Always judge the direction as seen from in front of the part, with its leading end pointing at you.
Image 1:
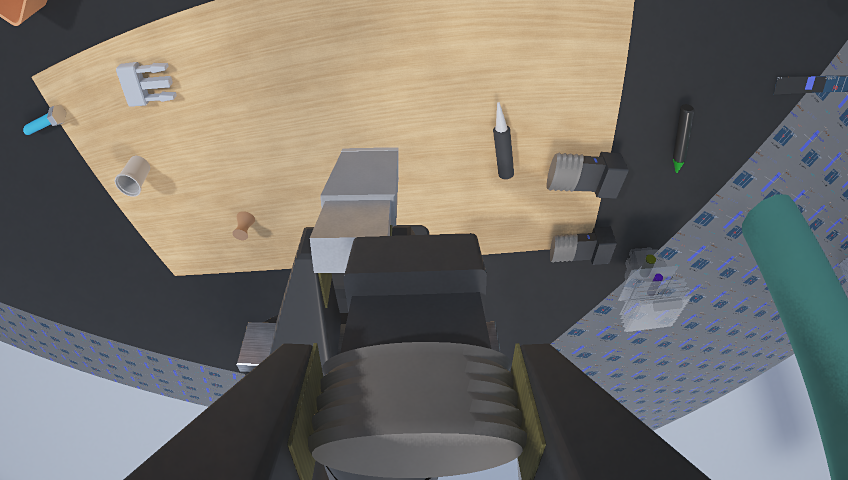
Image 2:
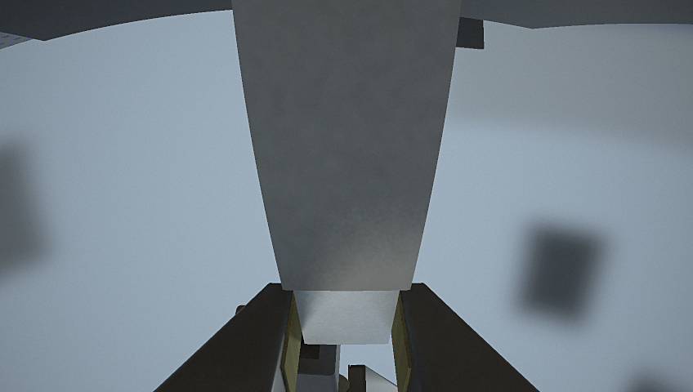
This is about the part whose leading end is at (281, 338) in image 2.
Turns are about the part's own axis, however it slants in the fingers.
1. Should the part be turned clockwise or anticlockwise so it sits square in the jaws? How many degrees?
2.3 deg anticlockwise
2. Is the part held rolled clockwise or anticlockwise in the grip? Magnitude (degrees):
2.3 deg clockwise
